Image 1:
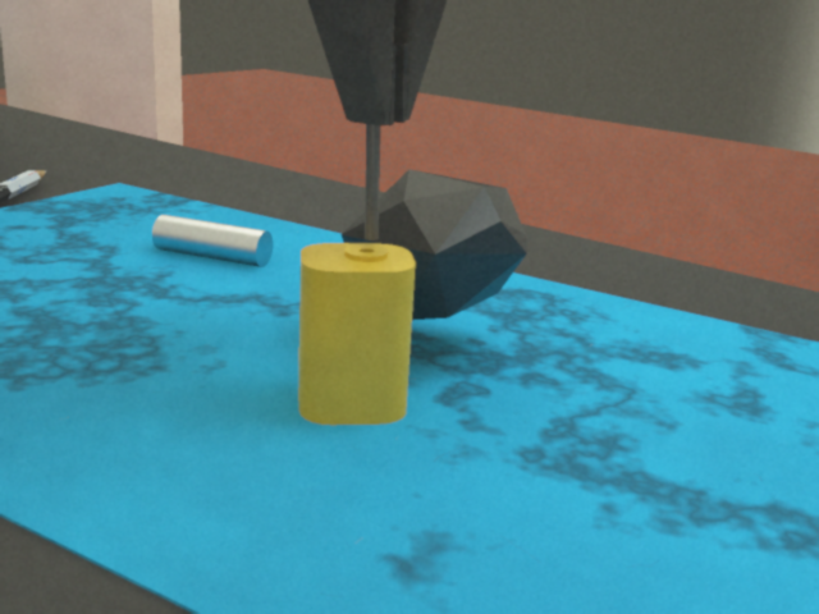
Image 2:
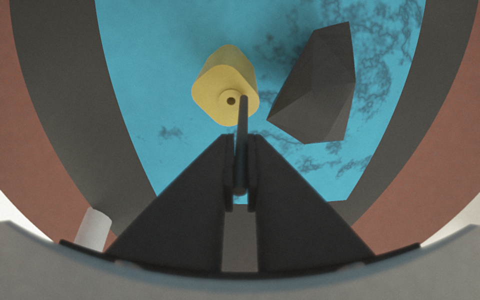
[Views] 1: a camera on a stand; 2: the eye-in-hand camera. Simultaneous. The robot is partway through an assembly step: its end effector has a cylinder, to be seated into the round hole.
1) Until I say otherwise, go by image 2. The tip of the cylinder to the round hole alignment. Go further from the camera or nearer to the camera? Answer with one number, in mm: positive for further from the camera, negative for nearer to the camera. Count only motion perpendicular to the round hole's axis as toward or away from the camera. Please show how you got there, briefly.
Image 2: tip at (244, 98), round hole at (231, 101)
Image 1: tip at (371, 238), round hole at (366, 250)
Let g be the gap along the axis, d the offset away from image 2's camera, and s the offset to the right in image 2
s ≈ 7.1 mm
In image 2 it looks -2.2 mm out along the axis: 0.47 g + 0.88 d - 0.06 s = -2.2
In image 1 it looks 4.2 mm out along the axis: 0.96 g - 0.17 d + 0.24 s = 4.2
Solving: g = 2.0 mm, d = -3.1 mm
Answer: 3.1
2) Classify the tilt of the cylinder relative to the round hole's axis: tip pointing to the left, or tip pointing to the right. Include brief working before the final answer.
Tip at (244, 98)
50 mm back along its center line: (240, 162)
If it were straight, that would be at (244, 164)
The difference has a component of 4.1 px to the left
At about 2.83 px/mm, that's 4.1 / 2.83 = 1.4 mm
Its back end leans asin(1.4 / 50) = 2° that way, so its tip points to the right
Answer: Right
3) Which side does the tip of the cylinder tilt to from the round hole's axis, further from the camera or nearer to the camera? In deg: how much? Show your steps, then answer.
If it were straight, the cylinder would be seen about 27° from end-on
It's seen about 26° from end-on
Its back end leans 27 - 26 = 1° nearer to the camera, so its tip points further from the camera
Answer: 1° further
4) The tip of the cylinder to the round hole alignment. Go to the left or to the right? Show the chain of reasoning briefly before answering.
Tip at (244, 98), round hole at (231, 101)
Gap along the axis ≈ 2.0 mm
Pushed straight in, it lands at (244, 96)
Its miss has a component of 12.7 px to the right
Scale that way ≈ 1.78 px/mm
Offset = 12.7 / 1.78 = 7.1 mm
Answer: Left
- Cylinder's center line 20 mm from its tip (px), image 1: (372, 180)
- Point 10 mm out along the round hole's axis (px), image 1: (367, 221)
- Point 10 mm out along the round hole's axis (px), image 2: (230, 110)
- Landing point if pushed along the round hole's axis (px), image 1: (371, 243)
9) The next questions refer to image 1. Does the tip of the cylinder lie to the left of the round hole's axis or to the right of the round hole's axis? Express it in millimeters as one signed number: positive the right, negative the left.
1.6
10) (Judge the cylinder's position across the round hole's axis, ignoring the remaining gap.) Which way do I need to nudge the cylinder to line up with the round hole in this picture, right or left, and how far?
Left, 1.6 mm
